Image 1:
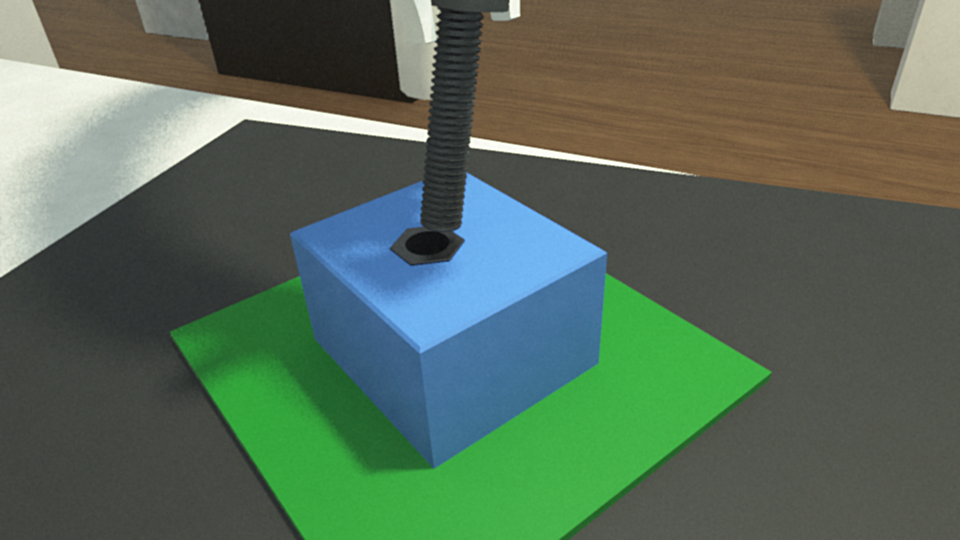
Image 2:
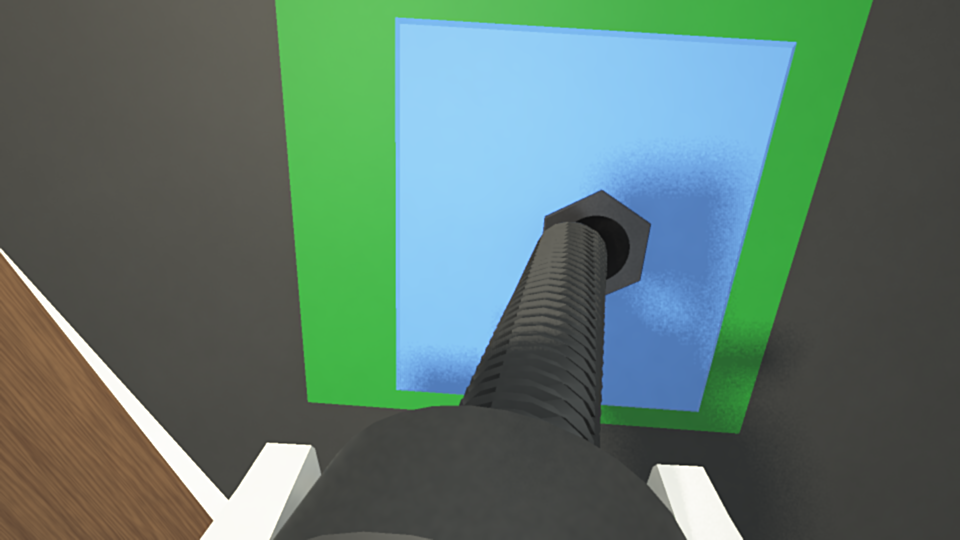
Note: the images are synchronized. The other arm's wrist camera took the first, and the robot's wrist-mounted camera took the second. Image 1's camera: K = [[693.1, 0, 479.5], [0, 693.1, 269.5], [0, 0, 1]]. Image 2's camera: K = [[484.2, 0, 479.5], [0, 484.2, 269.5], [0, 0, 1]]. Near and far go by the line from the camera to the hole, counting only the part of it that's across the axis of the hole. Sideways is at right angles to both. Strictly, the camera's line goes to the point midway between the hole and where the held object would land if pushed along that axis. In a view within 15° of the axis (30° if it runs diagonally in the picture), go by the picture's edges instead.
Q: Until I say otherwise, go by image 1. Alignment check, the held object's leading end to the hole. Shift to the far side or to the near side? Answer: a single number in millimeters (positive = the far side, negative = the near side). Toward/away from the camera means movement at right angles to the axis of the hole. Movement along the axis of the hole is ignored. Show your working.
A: Image 1: tip at [440, 223], hole at [427, 242]
Image 2: tip at [570, 254], hole at [593, 250]
Let g be the gap along the axis, d the offset away from image 1's camera, and s the offset to the right in image 1
s ≈ 6.9 mm
In image 1 it looks 8.1 mm out along the axis: 0.84 g + 0.54 d - 0.01 s = 8.1
In image 2 it looks -6.2 mm across the axis (right is positive): -0.92 d - 0.38 s = -6.2
Solving: g = 7.2 mm, d = 3.9 mm
Answer: -3.9

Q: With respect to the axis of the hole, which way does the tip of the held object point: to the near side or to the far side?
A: near side

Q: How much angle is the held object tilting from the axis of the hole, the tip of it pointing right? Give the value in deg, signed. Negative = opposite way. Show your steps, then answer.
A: Tip at [440, 223]
50 mm back along its center line: [450, 116]
If it were straight, that would be at [431, 122]
The difference has a component of 19.9 px right
At about 2.37 px/mm, that's 19.9 / 2.37 = 8.4 mm
Its tail end leans asin(8.4 / 50) = 10° that way, so its tip points left
Answer: -10

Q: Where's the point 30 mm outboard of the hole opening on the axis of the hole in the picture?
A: [421, 185]

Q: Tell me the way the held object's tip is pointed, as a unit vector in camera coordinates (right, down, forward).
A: [-0.11, 0.88, 0.45]

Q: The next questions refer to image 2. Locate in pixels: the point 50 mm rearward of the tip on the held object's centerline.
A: [548, 343]

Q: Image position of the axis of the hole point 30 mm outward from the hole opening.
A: [617, 290]

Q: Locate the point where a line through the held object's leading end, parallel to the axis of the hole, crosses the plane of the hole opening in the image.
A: [566, 246]

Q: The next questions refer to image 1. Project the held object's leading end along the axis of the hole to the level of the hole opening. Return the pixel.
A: [441, 237]

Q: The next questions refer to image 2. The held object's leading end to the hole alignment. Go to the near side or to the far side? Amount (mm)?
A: far side, 4.6 mm

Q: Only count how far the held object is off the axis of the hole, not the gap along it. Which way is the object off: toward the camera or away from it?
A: Toward the camera, 4.6 mm.
